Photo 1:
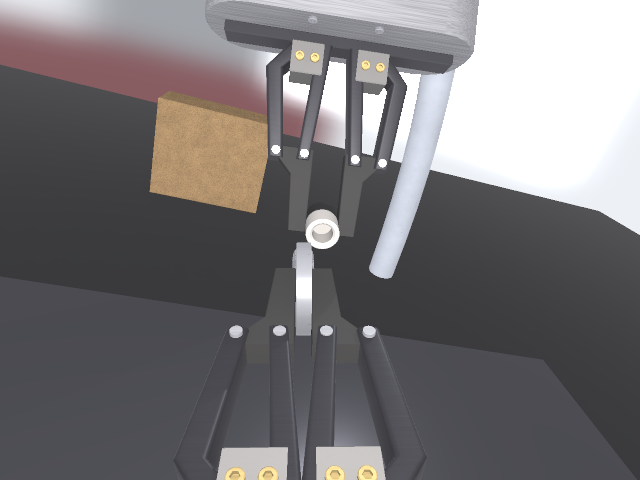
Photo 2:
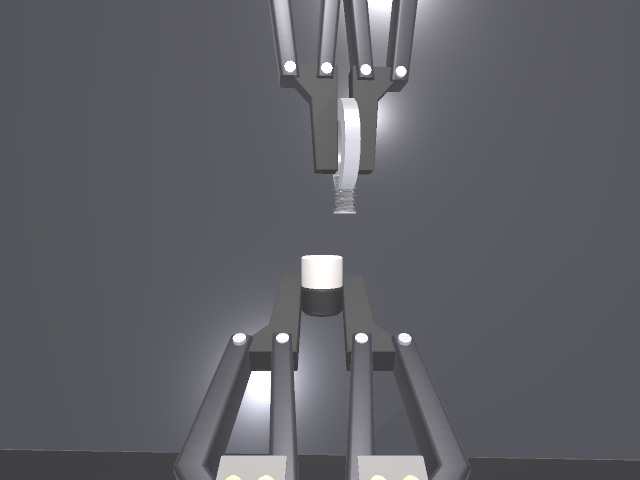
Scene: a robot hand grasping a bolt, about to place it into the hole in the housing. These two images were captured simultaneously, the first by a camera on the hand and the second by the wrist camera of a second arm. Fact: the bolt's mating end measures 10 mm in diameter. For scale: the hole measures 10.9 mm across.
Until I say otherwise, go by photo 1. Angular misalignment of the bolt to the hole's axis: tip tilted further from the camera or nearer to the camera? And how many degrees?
1.3° further
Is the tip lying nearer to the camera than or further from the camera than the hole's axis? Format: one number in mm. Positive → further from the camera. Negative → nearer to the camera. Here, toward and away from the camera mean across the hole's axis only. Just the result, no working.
1.3
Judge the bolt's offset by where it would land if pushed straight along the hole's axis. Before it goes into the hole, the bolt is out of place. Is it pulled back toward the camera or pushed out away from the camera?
Pushed out
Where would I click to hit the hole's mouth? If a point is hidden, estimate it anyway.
(322,234)
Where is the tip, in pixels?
(303,255)
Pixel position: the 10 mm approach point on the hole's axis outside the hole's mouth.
(323,243)
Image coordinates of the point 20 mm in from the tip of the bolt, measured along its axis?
(303,277)
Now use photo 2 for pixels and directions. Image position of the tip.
(344,213)
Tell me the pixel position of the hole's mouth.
(322,256)
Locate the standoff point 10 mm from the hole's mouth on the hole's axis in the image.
(322,233)
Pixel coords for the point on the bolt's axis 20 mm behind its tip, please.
(344,166)
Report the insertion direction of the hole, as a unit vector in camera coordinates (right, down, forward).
[0.00, 1.00, 0.06]
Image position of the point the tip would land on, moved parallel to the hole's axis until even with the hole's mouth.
(344,256)
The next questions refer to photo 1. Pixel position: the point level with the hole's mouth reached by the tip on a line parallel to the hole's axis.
(303,237)
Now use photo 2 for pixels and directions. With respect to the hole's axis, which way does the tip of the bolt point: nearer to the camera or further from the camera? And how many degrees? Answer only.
1.4° further
